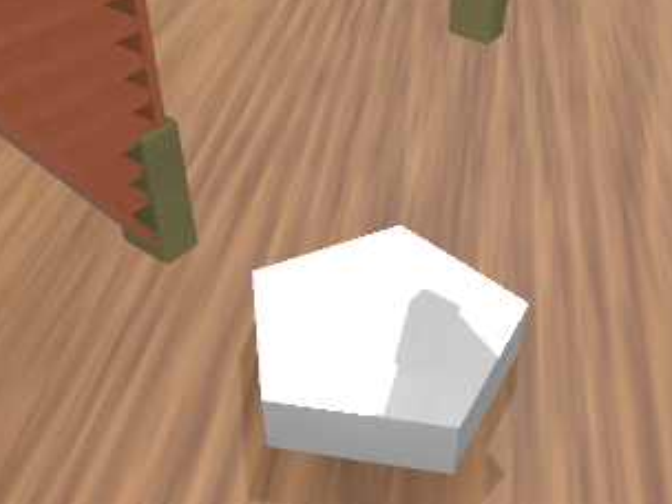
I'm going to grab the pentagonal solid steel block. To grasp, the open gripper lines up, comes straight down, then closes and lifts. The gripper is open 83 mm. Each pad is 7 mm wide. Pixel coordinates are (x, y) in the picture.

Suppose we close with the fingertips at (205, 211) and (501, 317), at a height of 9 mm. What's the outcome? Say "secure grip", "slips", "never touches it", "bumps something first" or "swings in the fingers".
bumps something first
